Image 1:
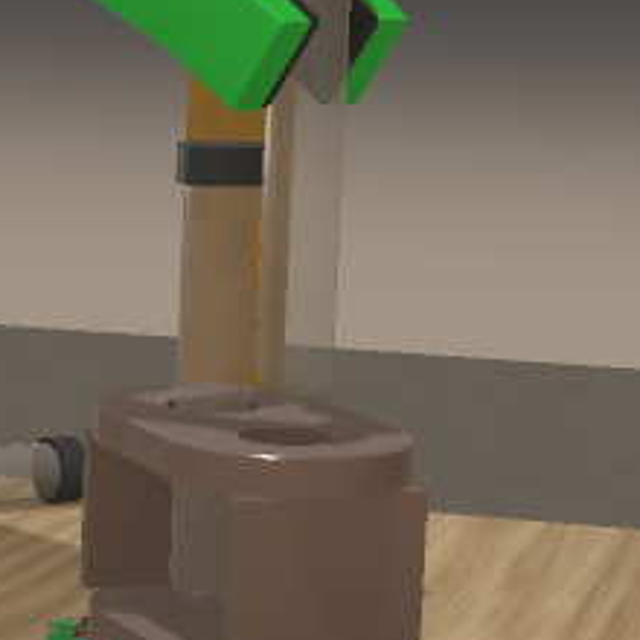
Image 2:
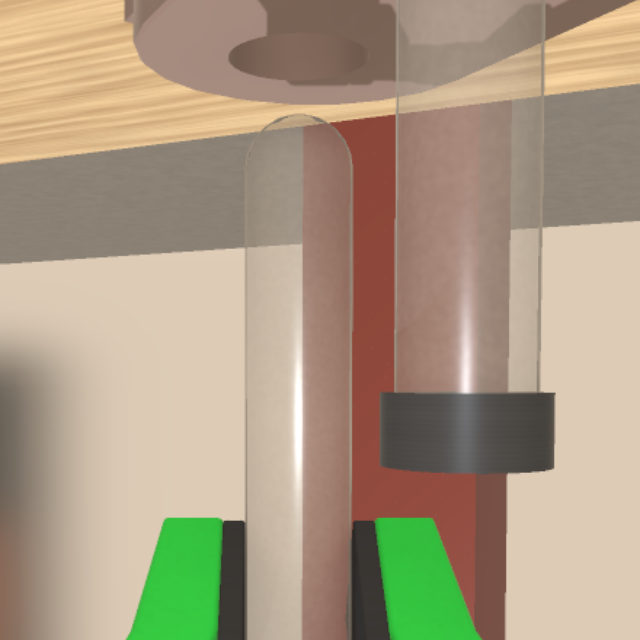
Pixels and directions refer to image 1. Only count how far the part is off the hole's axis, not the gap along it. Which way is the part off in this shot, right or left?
It's off to the right.
